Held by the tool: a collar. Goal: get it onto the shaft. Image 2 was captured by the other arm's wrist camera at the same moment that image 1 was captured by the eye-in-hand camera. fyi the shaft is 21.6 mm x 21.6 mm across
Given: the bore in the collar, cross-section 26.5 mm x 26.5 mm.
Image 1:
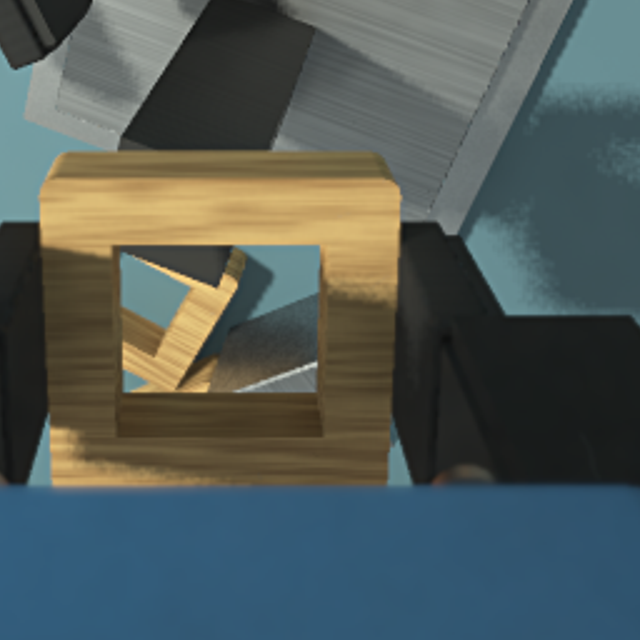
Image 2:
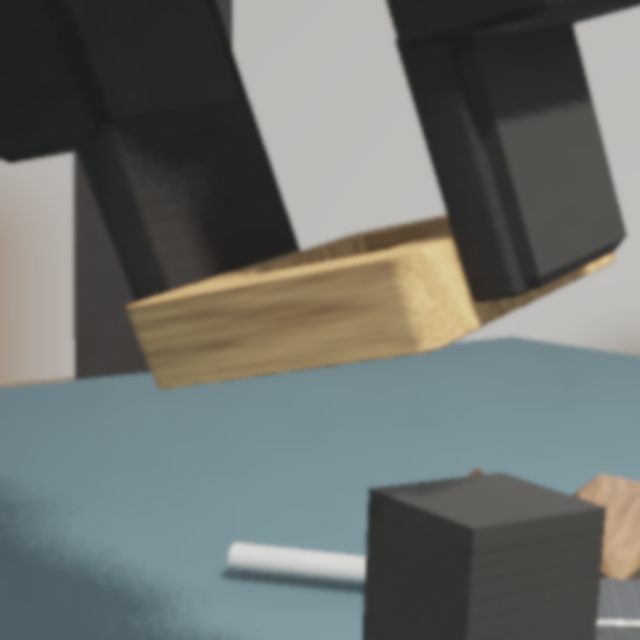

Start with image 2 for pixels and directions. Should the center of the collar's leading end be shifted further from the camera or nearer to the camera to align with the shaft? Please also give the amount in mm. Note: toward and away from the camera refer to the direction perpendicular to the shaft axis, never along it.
6.1 mm nearer
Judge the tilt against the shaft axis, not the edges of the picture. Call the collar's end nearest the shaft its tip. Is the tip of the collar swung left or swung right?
It's swung right.
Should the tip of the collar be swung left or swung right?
It should be swung left.
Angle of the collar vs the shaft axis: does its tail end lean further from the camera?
No
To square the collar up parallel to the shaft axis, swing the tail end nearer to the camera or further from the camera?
Further
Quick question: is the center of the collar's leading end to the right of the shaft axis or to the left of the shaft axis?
Left
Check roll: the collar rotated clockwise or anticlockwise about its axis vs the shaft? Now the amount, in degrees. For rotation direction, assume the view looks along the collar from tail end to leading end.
17° anticlockwise
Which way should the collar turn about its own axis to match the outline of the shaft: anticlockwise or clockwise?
Clockwise
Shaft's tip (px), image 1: [170, 215]
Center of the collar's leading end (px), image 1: [220, 304]
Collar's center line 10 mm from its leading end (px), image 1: [220, 341]
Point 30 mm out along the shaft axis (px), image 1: [103, 347]
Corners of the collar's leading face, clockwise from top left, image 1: [52, 150], [387, 150], [375, 446], [64, 446]
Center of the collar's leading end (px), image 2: [400, 321]
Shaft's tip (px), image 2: [488, 497]
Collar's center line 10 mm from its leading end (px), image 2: [376, 245]
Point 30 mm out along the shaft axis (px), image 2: [504, 264]
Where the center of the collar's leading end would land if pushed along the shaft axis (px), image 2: [392, 481]
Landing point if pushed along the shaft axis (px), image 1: [254, 213]
